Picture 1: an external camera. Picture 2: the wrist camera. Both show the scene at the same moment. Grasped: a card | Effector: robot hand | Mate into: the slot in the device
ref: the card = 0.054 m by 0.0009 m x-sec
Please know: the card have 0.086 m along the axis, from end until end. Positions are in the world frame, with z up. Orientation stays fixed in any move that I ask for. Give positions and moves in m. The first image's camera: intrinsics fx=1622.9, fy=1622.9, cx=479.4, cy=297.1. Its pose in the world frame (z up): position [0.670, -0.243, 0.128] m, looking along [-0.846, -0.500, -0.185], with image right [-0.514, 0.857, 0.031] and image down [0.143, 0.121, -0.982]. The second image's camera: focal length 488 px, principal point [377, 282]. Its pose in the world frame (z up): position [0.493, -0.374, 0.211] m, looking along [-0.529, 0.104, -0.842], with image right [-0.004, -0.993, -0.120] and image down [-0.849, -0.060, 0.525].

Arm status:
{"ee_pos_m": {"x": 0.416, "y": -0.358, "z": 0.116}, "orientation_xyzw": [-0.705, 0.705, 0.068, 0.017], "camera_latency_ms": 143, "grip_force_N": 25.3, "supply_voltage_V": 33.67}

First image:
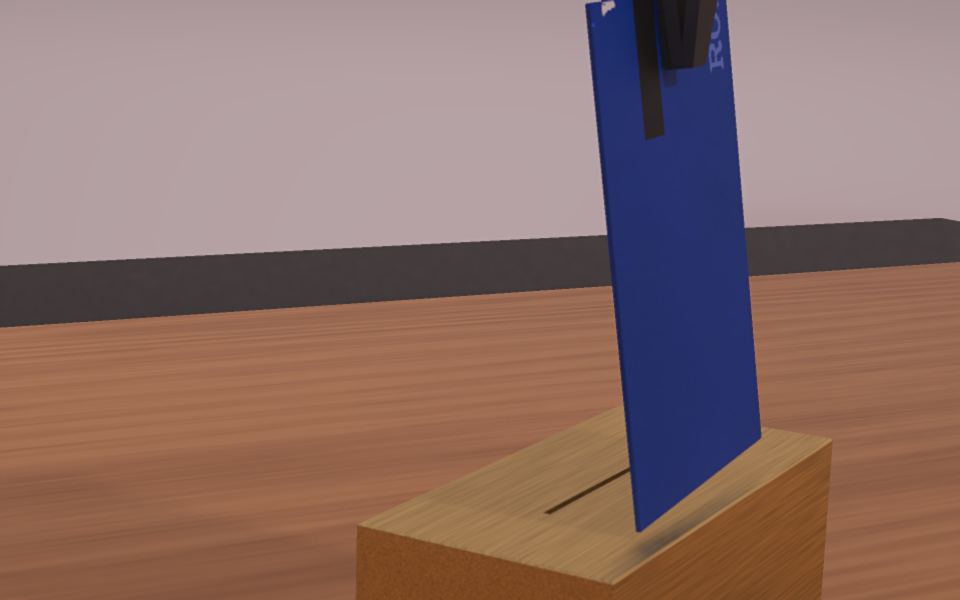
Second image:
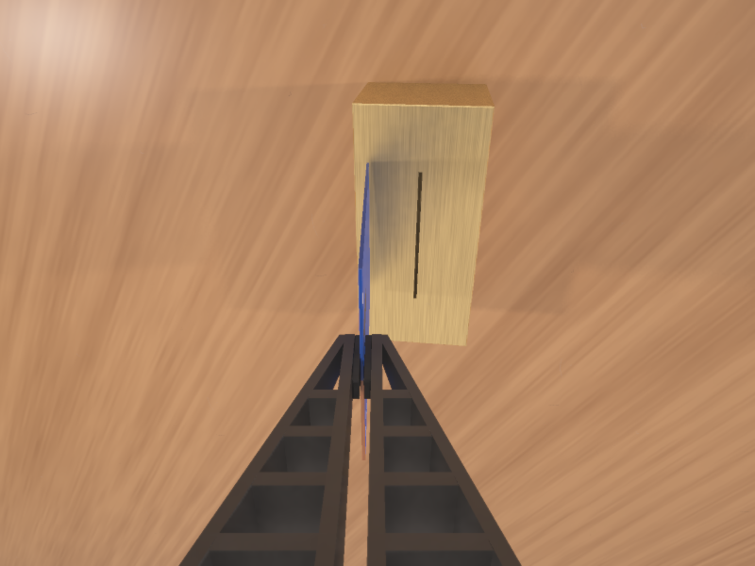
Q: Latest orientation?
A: [-0.705, 0.705, 0.068, 0.017]
